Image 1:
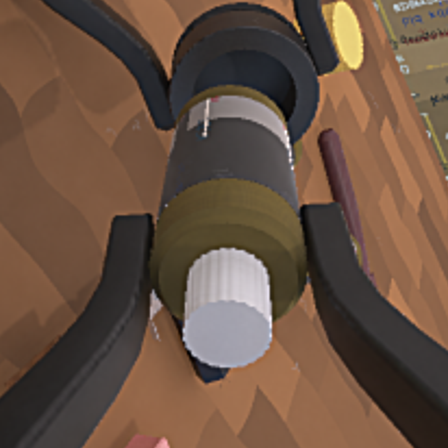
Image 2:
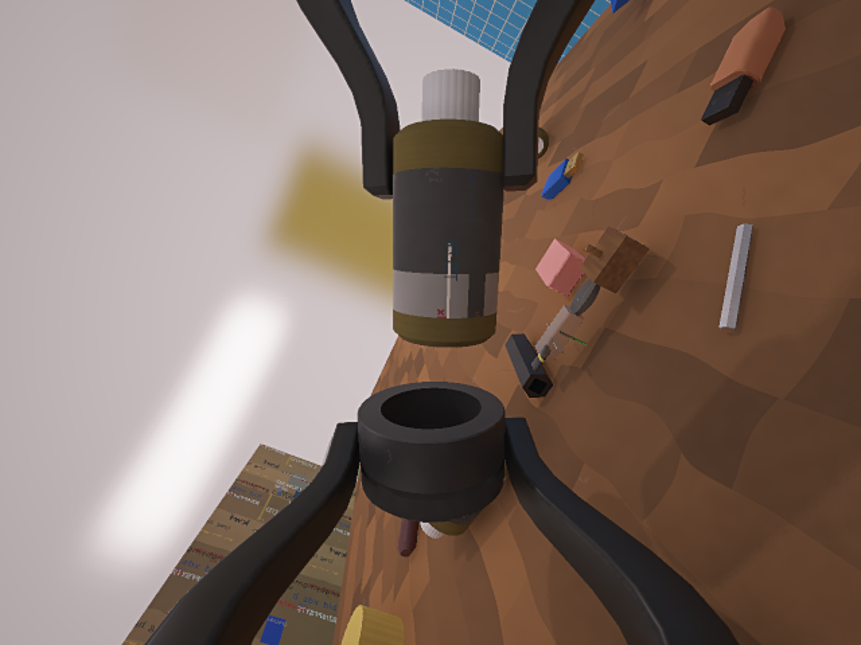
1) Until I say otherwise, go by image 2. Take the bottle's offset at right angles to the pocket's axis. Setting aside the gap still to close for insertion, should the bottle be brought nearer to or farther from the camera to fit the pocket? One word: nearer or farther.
farther
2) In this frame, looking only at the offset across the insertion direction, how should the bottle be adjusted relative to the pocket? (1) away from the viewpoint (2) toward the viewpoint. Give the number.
1
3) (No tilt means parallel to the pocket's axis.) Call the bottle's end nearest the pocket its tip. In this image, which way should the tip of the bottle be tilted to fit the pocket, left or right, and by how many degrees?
Right, 3 degrees
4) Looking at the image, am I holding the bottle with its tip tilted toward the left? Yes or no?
Yes
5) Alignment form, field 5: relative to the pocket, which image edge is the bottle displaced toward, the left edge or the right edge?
Right edge
